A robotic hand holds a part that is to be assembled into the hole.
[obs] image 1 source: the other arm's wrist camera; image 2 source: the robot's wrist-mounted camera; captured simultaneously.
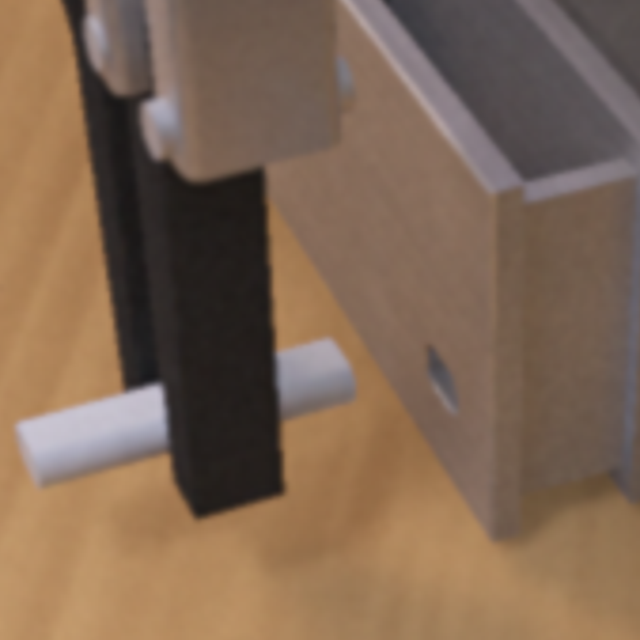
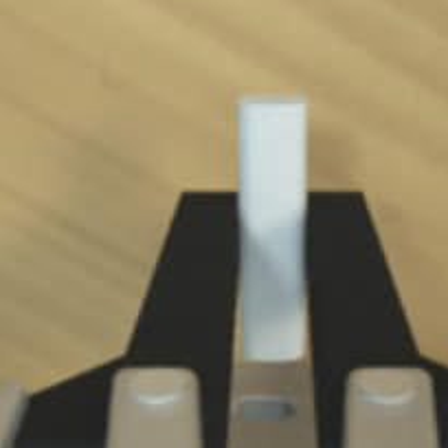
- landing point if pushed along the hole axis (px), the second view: (270, 423)
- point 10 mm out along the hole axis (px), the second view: (265, 338)
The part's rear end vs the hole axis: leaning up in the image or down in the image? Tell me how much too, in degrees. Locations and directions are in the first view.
down, 1°
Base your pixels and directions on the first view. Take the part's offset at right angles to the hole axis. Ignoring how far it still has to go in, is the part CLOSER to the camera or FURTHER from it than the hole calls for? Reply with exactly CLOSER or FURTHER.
CLOSER
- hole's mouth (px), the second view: (264, 407)
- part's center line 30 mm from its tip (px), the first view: (54, 449)
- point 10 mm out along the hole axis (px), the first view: (349, 403)
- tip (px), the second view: (272, 351)
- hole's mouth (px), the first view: (441, 379)
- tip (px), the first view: (341, 370)
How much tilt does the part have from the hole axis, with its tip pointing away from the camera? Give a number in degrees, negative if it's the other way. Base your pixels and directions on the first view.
1
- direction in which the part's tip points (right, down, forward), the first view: [0.93, -0.28, 0.26]
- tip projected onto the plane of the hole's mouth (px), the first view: (437, 344)
